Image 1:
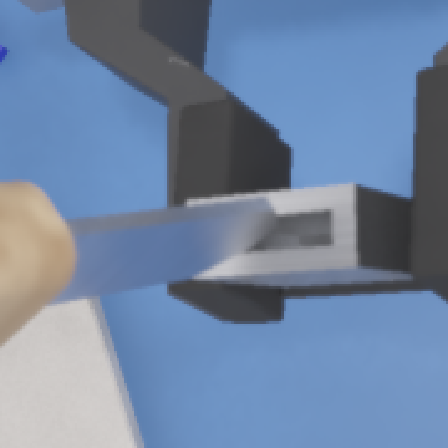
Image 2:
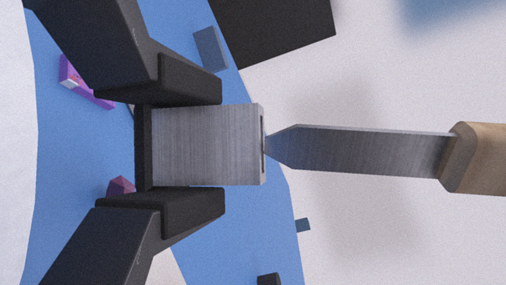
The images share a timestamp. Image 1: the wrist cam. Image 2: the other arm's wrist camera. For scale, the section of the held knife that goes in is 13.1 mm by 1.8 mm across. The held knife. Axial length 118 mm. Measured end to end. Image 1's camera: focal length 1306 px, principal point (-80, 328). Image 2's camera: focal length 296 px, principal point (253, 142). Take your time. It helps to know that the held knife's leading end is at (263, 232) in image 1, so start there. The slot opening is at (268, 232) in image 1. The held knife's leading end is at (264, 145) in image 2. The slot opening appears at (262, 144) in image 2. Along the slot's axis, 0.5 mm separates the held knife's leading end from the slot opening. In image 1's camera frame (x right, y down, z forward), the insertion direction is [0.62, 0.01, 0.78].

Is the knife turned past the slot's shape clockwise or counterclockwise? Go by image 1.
counterclockwise
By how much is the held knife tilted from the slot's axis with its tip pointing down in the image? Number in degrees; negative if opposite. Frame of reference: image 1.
-9
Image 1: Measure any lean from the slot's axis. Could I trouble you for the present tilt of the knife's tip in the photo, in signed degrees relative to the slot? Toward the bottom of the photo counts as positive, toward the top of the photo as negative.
-9°
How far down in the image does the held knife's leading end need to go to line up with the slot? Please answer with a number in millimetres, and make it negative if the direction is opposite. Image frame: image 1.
-0.1
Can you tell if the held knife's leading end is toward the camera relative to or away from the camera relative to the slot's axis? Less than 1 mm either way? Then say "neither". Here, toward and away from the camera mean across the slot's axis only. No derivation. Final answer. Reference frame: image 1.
neither
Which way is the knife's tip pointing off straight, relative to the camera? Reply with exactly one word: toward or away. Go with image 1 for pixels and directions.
toward
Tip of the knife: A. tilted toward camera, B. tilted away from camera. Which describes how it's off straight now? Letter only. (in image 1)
A
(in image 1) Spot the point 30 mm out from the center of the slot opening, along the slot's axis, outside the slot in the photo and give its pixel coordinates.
(143, 212)
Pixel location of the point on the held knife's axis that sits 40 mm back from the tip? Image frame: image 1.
(56, 265)
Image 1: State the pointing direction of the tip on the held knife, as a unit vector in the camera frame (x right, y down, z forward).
[0.68, -0.13, 0.72]
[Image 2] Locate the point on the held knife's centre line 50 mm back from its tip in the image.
(458, 157)
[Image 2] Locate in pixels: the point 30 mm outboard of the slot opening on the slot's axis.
(381, 140)
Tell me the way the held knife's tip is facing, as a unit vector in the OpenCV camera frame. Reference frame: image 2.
[-1.00, -0.06, 0.06]
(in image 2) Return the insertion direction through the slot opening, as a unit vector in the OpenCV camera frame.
[-0.98, 0.03, 0.19]
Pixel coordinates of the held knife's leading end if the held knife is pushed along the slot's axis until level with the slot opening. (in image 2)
(262, 145)
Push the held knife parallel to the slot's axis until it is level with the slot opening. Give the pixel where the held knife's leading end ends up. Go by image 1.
(265, 233)
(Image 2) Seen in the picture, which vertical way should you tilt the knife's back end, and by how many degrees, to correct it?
Up, 6°
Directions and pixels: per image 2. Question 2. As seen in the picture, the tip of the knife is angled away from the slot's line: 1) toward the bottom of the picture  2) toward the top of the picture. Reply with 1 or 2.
2
